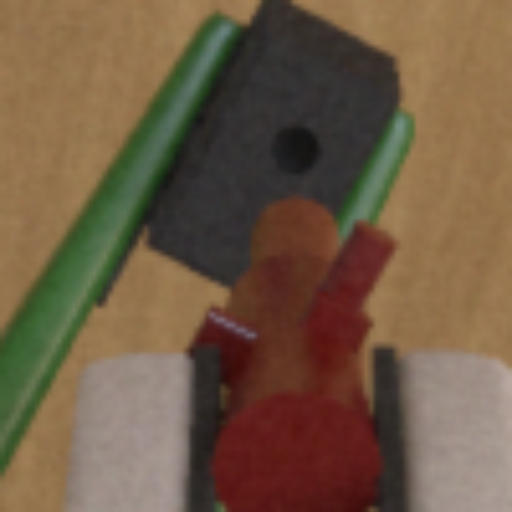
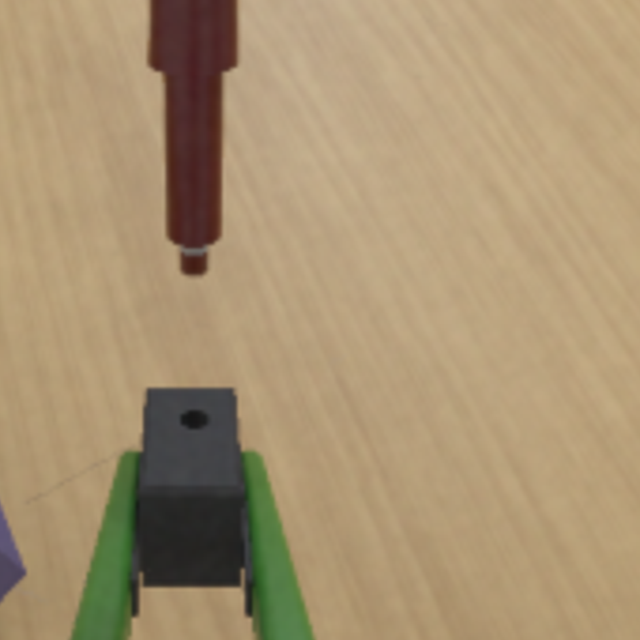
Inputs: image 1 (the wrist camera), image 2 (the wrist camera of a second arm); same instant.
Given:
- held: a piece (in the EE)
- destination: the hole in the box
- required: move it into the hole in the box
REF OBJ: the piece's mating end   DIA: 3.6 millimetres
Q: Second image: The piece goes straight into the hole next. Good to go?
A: Yes. It's lined up and straight, so push it straight in.
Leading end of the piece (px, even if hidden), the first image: (295, 223)
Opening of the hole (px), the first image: (294, 150)
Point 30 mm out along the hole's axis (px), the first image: (295, 248)
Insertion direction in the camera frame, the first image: [0.01, -0.24, 0.97]
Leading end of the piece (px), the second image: (194, 270)
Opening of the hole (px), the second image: (194, 419)
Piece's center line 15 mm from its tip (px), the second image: (193, 151)
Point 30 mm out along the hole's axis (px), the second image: (194, 217)
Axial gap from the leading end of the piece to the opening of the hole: 23 mm
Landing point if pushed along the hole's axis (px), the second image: (194, 419)
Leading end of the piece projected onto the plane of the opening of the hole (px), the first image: (294, 150)
